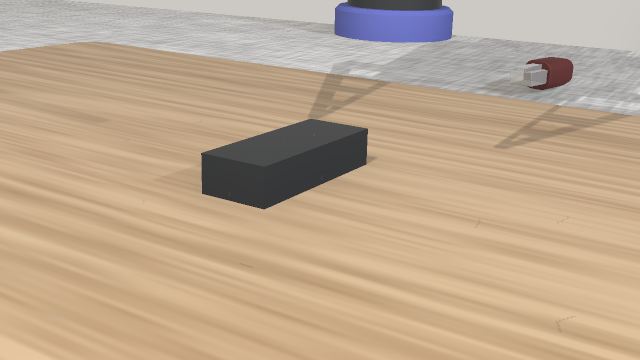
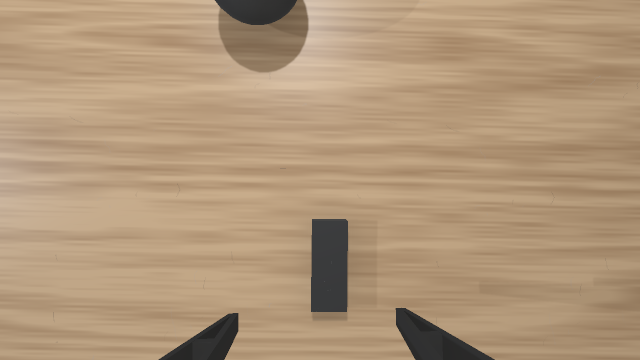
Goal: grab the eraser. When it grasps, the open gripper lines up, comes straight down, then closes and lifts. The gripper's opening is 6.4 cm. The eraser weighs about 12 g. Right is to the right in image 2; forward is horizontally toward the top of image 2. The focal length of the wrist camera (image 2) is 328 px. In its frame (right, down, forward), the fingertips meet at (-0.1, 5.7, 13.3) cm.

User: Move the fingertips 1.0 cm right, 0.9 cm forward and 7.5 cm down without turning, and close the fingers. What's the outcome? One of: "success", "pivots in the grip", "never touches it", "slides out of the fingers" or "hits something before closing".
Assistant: success

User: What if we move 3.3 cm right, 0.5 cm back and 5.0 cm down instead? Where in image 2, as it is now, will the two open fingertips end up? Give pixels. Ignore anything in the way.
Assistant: (317, 293) and (431, 289)

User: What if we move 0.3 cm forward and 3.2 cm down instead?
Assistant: (253, 289) and (380, 285)

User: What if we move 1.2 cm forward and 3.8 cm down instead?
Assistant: (255, 269) and (377, 265)

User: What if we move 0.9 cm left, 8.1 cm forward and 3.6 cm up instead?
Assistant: (182, 98) and (393, 94)
